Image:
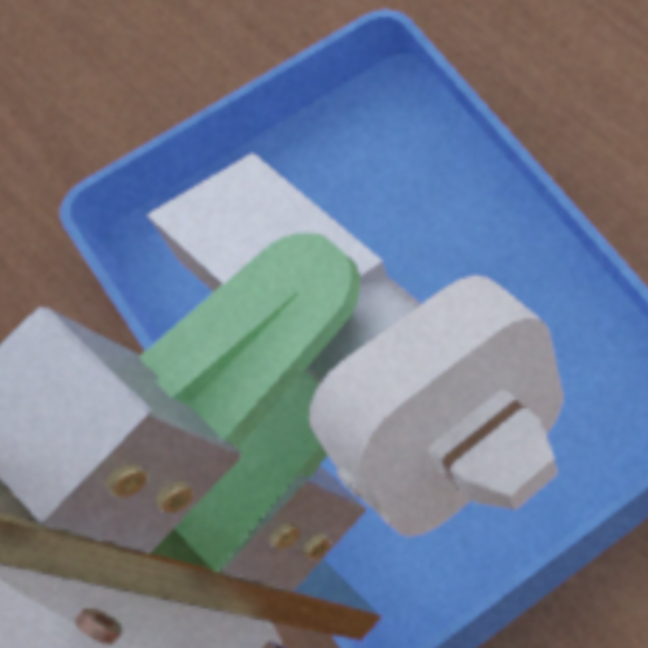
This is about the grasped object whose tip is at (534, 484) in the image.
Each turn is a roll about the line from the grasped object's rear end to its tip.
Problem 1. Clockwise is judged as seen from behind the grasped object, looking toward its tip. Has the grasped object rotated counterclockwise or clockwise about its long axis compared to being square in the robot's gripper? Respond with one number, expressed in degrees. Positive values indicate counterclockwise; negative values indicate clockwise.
17.6

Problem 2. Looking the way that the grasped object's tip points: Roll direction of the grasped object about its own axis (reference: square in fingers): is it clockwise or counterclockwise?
counterclockwise

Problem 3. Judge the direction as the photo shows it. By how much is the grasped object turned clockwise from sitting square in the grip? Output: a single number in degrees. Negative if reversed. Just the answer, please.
17.6

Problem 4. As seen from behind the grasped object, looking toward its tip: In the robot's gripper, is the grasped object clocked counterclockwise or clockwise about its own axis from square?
counterclockwise
